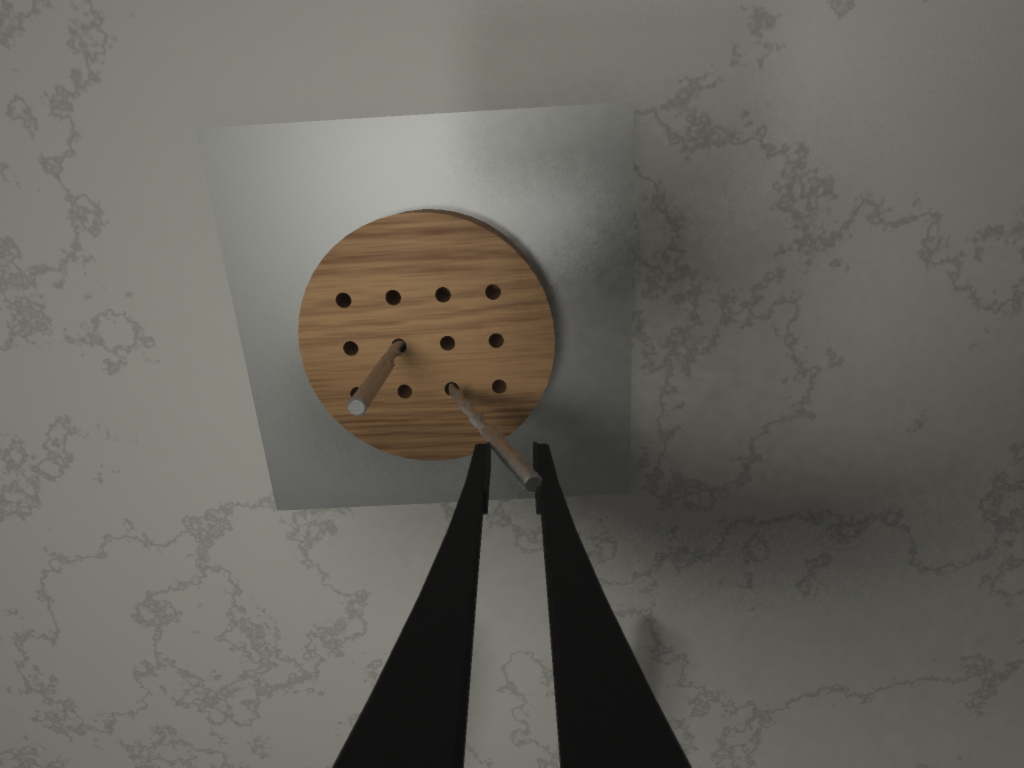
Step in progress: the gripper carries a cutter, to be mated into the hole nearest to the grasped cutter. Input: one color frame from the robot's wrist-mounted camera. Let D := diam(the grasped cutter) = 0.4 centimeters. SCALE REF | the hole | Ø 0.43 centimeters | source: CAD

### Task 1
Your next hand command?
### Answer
Swing the cutter's back end 18 degrees left and 8 degrees away from the camera, pivoting on its leading end. Then push it straight in.
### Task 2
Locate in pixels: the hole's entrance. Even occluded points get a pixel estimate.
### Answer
(451, 389)
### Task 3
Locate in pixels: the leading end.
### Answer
(453, 388)
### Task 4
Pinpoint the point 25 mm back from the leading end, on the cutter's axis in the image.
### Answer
(477, 417)
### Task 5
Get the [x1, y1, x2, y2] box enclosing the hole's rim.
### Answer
[444, 382, 459, 396]
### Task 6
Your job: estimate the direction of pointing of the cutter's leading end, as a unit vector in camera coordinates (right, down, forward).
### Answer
[-0.33, -0.28, 0.90]
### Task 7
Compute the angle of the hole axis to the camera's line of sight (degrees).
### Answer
20
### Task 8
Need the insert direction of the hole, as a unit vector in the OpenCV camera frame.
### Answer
[0.00, -0.33, 0.95]
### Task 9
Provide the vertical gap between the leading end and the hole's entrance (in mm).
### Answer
0.5
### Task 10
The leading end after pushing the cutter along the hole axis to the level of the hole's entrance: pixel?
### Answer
(453, 388)
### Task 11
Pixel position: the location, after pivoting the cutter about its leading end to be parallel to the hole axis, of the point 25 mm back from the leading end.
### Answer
(443, 422)
